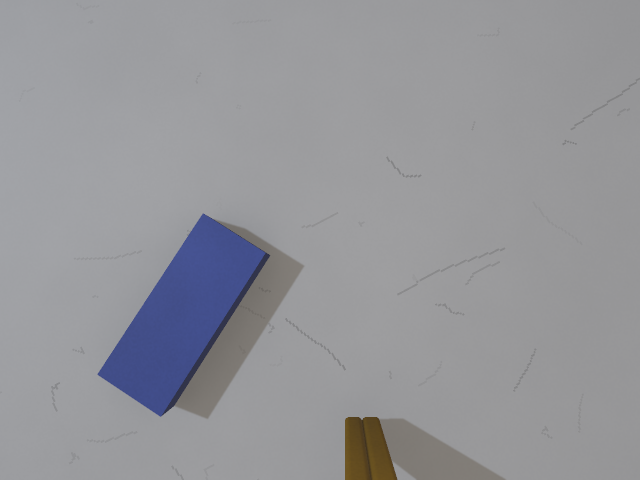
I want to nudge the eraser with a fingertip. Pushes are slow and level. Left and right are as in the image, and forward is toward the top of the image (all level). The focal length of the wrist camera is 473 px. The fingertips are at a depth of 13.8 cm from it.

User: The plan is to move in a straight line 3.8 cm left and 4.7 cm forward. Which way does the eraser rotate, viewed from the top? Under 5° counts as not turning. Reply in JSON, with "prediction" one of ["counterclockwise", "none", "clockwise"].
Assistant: {"prediction": "counterclockwise"}

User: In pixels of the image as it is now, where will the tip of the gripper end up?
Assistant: [234, 266]

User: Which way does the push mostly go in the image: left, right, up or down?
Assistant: up

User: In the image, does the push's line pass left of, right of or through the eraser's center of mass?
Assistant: Right of it
